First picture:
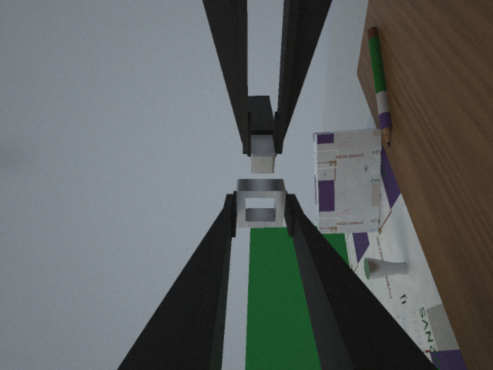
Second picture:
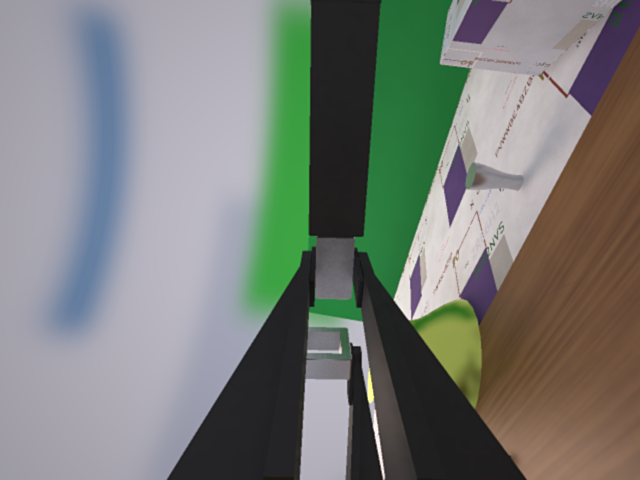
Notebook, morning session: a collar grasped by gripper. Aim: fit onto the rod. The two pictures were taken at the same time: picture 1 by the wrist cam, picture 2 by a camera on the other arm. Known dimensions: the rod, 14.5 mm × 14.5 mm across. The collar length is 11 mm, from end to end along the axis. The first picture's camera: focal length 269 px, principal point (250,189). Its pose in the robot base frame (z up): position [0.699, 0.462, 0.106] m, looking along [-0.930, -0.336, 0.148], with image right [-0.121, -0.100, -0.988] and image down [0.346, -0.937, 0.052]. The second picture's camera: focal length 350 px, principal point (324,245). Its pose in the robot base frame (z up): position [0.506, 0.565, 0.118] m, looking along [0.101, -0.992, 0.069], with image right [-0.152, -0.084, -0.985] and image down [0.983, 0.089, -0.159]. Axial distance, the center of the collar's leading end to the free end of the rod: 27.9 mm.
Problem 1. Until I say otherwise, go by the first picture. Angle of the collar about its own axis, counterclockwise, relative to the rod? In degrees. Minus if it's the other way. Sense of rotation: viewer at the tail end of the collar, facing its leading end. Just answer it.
0
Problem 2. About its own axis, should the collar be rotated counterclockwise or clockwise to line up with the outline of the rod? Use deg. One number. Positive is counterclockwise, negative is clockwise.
0
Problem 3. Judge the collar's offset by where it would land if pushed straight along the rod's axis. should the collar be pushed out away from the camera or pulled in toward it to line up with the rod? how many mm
pulled in toward the camera, 3.0 mm
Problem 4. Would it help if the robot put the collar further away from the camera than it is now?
No
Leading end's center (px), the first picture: (259,197)
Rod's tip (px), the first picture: (263,164)
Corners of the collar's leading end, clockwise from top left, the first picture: (236,178), (283,178), (280,213), (238,214)
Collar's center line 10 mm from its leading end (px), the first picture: (260,209)
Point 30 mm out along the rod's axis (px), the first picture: (265,194)
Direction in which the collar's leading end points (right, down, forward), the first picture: [-0.01, -0.59, 0.81]
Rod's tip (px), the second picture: (332,292)
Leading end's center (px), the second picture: (324,342)
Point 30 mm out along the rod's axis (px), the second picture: (330,350)
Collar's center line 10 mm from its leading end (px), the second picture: (323,359)
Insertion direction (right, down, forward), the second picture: [0.03, -0.93, -0.37]
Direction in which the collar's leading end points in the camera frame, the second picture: [0.03, -0.93, -0.37]
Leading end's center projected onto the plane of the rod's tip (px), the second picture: (325,288)
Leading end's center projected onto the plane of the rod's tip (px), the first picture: (258,169)
